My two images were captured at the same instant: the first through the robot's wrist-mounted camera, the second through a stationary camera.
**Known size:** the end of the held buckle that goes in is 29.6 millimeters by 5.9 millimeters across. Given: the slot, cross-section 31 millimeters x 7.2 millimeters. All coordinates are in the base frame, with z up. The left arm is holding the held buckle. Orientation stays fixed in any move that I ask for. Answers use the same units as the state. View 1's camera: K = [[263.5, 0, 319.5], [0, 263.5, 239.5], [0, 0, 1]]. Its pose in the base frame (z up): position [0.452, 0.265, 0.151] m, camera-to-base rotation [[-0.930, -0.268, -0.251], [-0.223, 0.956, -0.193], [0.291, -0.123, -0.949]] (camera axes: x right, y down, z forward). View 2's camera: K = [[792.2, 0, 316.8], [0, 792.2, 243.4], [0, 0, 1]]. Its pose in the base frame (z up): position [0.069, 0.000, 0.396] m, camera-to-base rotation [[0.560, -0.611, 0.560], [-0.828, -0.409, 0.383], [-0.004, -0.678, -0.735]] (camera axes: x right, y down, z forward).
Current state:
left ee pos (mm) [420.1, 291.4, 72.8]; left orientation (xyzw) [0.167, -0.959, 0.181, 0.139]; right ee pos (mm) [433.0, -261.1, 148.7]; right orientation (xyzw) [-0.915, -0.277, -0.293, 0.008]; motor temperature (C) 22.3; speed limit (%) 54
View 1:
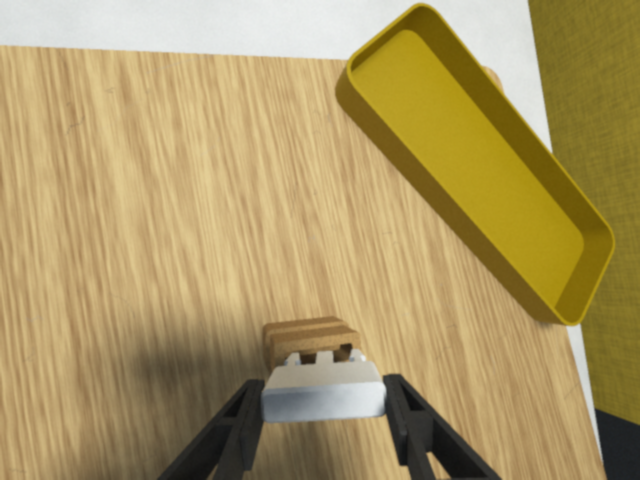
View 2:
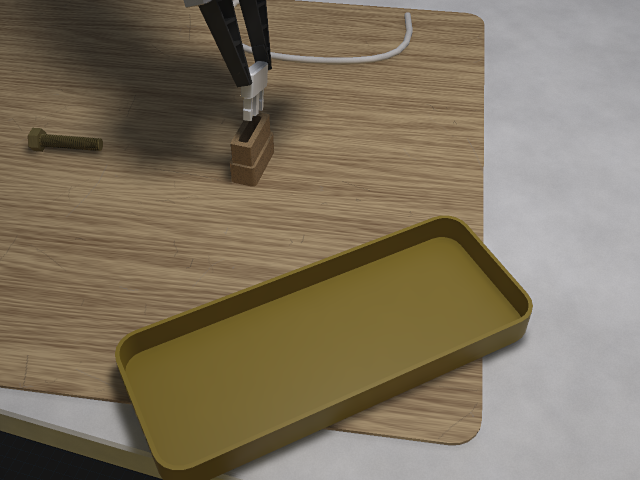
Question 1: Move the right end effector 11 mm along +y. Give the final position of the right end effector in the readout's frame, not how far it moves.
[433.0, -250.1, 148.7]
